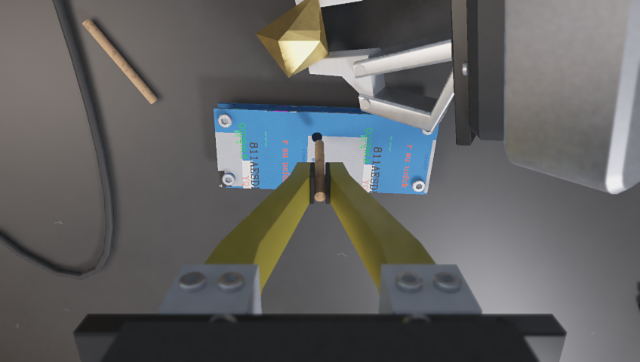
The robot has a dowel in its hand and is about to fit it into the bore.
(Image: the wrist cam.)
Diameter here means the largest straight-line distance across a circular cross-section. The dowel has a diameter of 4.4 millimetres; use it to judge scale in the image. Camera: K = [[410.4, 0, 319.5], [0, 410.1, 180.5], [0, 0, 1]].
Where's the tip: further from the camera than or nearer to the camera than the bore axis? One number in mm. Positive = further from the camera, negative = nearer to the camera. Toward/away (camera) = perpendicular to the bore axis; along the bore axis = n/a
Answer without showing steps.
0.6

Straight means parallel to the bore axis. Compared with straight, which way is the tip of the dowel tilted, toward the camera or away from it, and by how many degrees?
Toward the camera, 7°

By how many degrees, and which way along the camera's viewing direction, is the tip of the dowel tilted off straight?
7° toward the camera
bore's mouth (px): (317, 137)
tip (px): (319, 143)
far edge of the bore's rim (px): (316, 142)
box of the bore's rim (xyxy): [311, 132, 322, 142]
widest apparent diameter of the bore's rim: 11 px
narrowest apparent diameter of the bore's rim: 10 px
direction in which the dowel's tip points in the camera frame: [-0.01, -0.53, 0.84]
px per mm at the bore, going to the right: 2.0
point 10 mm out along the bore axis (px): (316, 144)
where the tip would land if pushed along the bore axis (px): (319, 138)
